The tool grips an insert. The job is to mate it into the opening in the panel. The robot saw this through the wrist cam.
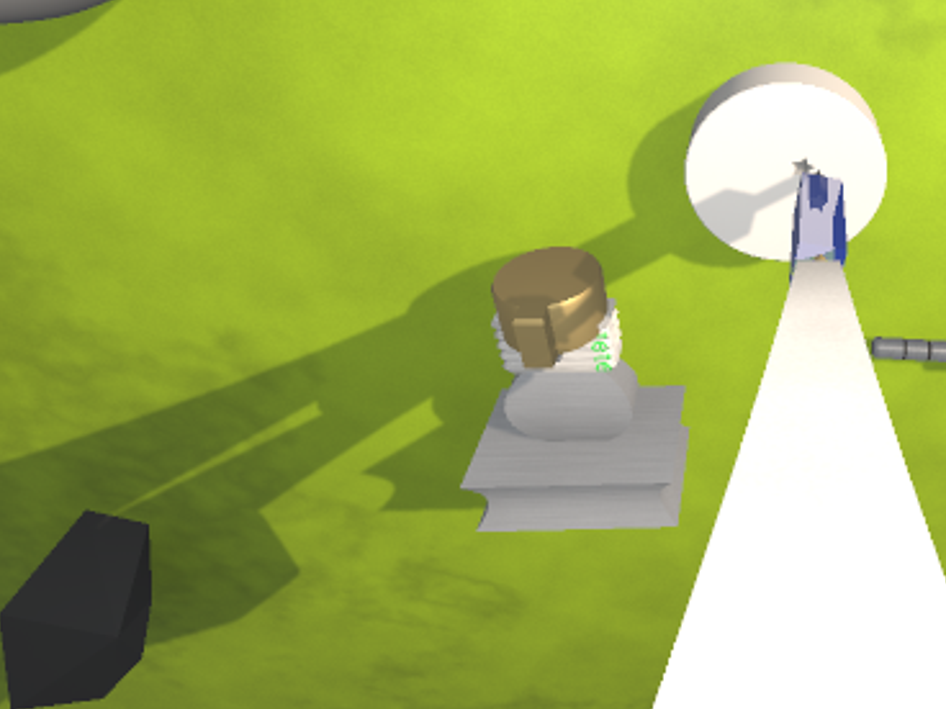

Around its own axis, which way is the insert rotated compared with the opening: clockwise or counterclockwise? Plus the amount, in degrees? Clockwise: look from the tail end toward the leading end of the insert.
Unclear from this view: probably between 7° clockwise and 29° counterclockwise. A closer look or another angle would help.
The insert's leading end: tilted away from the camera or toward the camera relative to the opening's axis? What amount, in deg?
away, 5°
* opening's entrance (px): (802, 168)
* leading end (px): (817, 176)
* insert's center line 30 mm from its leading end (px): (817, 234)
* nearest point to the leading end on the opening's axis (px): (802, 174)
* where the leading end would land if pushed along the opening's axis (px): (816, 170)
